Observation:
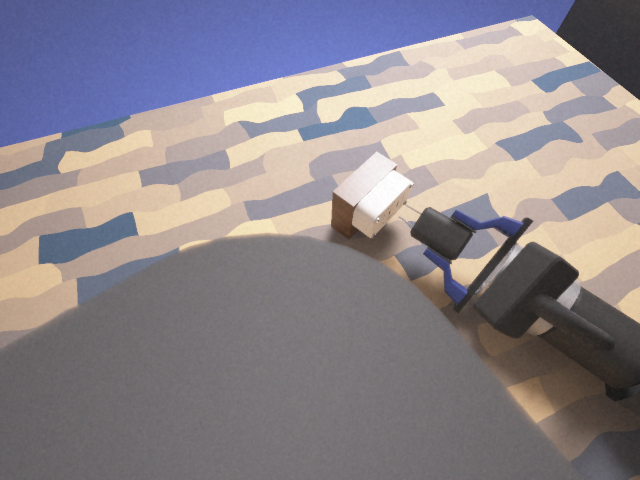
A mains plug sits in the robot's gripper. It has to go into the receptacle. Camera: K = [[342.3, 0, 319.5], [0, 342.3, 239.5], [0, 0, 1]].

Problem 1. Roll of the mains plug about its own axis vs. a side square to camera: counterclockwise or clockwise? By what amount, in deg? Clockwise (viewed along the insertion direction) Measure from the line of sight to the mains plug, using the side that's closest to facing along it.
Can't tell exactly from this view: somewhere between 26.0 degrees clockwise and 5.0 degrees counterclockwise. A closer look or another angle would help.
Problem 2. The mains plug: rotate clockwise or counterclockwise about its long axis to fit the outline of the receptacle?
clockwise
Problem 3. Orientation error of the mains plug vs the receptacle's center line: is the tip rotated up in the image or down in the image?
down
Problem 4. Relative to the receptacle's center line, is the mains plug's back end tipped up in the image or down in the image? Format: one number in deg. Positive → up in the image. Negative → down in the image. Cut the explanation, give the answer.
+3.8
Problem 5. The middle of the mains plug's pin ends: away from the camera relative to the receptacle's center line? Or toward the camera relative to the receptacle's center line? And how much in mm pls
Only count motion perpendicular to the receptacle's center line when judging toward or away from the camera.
Can't tell exactly from this view: probably between 12.0 mm toward and 6.0 mm away. A closer look or another angle would help.
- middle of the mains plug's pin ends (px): [402, 211]
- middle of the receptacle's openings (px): [393, 208]
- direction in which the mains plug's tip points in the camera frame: [-0.79, -0.53, 0.30]
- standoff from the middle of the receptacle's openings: 8.1 mm
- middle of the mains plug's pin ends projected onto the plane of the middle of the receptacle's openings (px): [395, 206]
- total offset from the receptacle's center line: 3.0 mm
